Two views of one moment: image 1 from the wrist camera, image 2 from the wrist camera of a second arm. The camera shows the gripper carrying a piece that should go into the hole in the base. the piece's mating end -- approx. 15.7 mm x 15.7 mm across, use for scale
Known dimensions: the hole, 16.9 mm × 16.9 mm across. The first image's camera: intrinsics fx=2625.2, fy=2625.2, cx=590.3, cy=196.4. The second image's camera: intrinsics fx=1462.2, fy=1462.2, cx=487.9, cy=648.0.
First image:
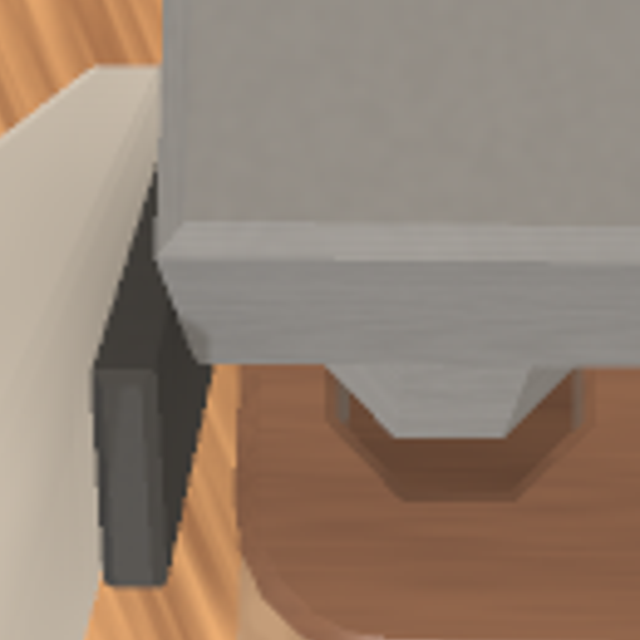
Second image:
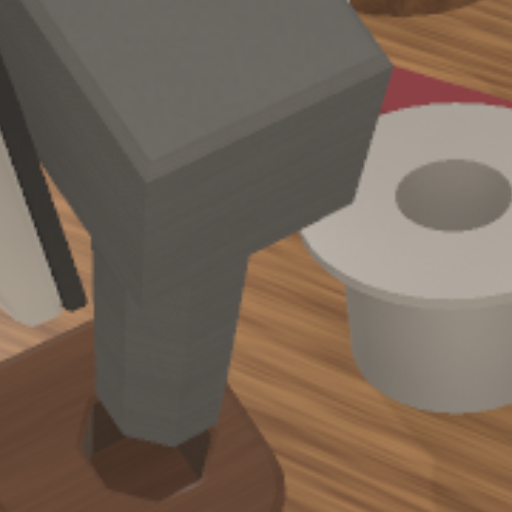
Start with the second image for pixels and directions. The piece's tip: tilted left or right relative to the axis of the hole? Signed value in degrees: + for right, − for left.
1.2
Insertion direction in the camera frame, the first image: [-0.05, 0.21, 0.98]
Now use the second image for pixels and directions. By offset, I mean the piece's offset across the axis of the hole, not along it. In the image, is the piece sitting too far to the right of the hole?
Yes
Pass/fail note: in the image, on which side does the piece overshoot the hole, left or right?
Right
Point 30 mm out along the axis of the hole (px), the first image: (462, 291)
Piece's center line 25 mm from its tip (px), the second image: (169, 297)
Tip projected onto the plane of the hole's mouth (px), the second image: (155, 441)
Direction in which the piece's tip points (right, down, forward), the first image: [-0.08, 0.22, 0.97]
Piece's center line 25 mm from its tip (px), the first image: (465, 228)
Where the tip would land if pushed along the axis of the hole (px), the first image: (450, 355)
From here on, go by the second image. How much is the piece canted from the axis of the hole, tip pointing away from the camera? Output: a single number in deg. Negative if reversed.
1.8
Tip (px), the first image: (449, 311)
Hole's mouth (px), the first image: (461, 366)
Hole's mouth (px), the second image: (147, 439)
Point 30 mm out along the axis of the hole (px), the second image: (159, 342)
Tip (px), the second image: (162, 386)
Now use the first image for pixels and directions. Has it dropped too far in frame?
No
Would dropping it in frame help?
Yes
